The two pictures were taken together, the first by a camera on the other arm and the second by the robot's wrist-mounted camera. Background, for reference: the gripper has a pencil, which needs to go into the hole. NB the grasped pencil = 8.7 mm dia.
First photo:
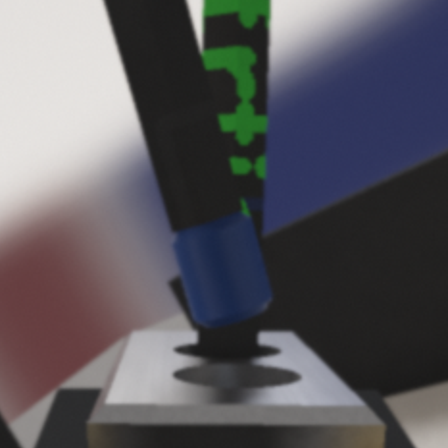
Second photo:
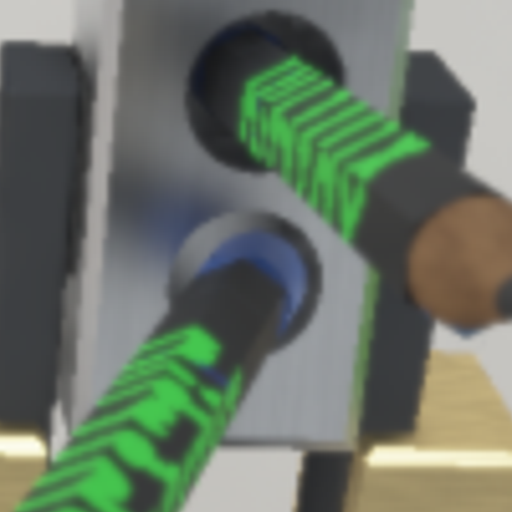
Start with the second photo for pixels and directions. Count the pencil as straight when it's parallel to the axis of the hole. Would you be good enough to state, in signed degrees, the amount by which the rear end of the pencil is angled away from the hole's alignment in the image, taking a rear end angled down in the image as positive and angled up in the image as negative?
+2°
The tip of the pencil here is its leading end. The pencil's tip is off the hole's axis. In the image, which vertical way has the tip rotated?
Up
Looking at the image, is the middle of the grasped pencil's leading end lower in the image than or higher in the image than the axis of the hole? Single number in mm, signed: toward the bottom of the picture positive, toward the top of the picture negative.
-2
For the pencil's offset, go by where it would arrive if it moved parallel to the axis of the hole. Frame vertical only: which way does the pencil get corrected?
Toward the bottom
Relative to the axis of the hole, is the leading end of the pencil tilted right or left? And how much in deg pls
right, 18°
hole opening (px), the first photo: [236, 375]
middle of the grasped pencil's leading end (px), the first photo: [235, 316]
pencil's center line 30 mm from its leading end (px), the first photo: [150, 17]
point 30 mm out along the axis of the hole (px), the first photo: [245, 66]
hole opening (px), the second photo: [244, 286]
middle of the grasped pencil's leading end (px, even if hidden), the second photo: [255, 278]
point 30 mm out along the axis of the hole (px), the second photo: [306, 371]
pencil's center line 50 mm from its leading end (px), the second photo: [140, 453]
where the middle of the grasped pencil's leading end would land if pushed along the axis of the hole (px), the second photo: [245, 264]
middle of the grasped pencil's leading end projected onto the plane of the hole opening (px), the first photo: [233, 371]
